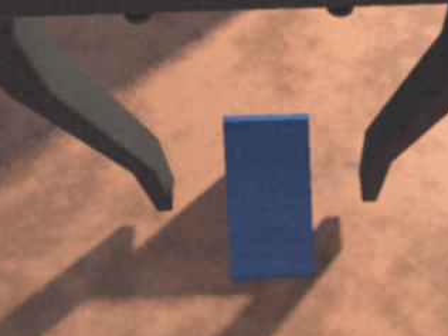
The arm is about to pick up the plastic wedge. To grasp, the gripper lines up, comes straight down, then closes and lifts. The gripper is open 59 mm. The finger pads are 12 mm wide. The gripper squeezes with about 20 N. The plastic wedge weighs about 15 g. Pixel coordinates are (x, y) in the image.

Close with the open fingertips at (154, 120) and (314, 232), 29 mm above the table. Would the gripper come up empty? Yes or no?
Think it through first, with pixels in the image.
Way in: clear.
Between the pads: nothing. They close 6 mm short of it.
Answer: Yes
